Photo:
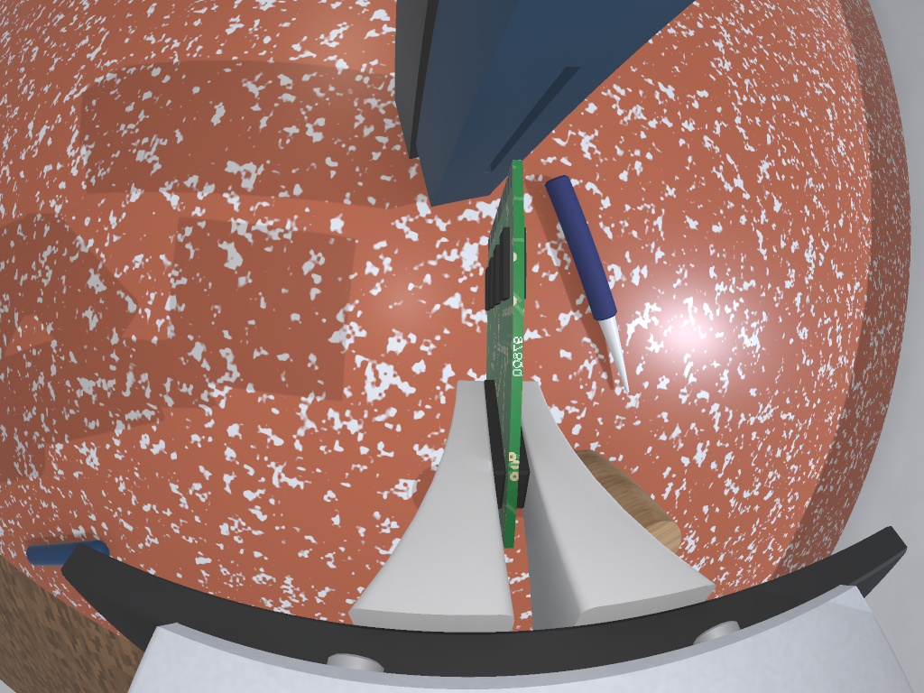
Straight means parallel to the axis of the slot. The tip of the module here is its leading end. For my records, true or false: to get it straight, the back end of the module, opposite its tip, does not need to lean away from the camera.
False
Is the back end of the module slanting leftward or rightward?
It slants leftward.
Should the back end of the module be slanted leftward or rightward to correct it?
It should be slanted rightward.
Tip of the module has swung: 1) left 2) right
2
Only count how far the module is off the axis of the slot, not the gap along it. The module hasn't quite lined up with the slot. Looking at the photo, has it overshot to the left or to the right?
It has overshot to the left.
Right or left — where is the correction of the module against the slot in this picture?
Right
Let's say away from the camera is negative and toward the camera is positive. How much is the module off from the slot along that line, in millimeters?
-4.7 mm
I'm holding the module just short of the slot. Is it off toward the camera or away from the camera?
It's off away from the camera.
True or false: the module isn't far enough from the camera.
False
